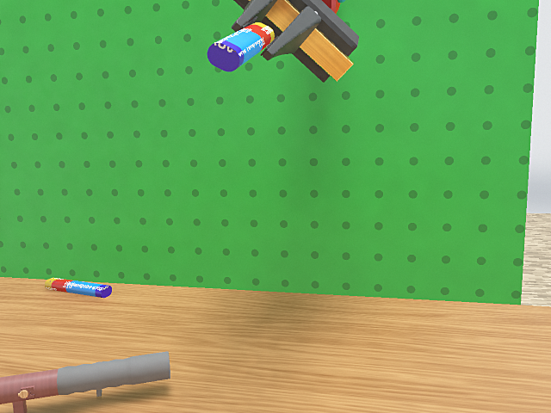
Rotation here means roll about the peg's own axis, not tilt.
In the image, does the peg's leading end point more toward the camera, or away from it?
toward
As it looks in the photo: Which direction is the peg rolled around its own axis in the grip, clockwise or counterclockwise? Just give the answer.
counterclockwise
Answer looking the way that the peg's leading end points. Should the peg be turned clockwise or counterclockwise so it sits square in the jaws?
counterclockwise
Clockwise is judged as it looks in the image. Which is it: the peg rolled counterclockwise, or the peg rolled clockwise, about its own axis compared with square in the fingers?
counterclockwise
